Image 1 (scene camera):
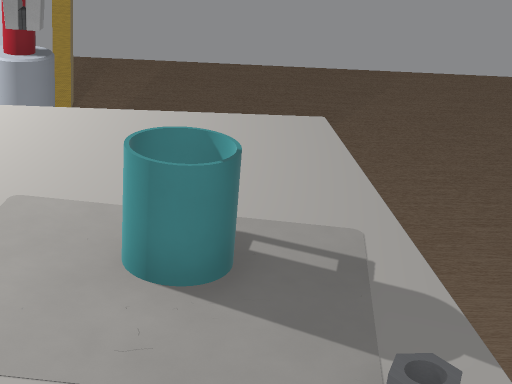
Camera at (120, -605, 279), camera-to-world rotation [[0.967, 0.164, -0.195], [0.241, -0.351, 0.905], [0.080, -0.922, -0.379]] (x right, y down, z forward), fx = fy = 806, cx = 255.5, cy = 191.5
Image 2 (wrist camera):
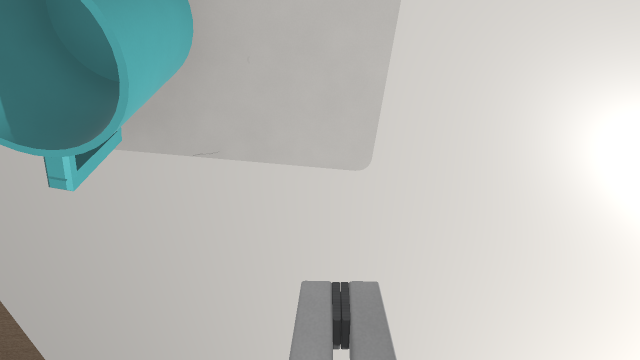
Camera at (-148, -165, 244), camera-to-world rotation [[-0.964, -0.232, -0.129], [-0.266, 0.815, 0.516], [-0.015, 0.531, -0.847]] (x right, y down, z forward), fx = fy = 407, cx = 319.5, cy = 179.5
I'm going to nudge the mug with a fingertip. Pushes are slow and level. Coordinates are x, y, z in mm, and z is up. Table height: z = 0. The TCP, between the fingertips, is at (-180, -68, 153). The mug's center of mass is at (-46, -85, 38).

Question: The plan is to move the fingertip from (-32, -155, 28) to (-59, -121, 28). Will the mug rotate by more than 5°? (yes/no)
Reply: yes
